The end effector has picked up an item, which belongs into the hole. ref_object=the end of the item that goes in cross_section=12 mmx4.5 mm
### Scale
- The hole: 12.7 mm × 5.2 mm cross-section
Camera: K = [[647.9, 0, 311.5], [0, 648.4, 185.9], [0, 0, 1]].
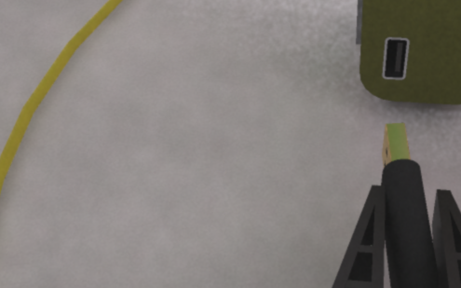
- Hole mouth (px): [395, 59]
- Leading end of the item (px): [392, 138]
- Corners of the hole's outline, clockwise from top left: [387, 39], [407, 40], [403, 78], [384, 77]
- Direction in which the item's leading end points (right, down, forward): [-0.04, -0.83, 0.56]
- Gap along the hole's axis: 35.2 mm
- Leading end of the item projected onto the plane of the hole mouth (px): [396, 48]
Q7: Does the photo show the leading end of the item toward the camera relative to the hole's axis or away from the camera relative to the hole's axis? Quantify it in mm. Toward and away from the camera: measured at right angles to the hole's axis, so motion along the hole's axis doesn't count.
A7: Toward, 3.5 mm
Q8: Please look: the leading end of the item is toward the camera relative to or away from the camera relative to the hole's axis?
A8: Toward
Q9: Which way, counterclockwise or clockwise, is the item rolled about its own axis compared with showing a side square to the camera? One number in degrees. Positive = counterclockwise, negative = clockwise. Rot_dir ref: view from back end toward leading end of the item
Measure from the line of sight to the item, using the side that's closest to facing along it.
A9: -10
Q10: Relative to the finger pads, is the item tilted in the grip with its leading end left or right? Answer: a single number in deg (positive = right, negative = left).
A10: -8
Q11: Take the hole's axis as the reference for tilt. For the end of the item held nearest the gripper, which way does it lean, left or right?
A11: right
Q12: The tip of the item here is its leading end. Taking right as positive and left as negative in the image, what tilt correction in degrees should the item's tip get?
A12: 8°
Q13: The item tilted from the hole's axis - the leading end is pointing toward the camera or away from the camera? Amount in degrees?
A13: Toward, 8 degrees
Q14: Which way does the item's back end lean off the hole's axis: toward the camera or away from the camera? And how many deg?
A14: Away, 8 degrees
